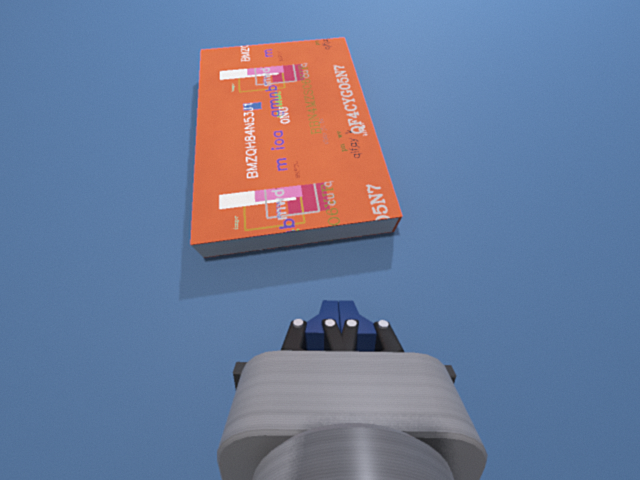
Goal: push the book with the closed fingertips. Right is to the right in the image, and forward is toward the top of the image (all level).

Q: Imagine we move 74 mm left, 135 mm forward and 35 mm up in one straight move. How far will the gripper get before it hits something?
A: About 48 mm
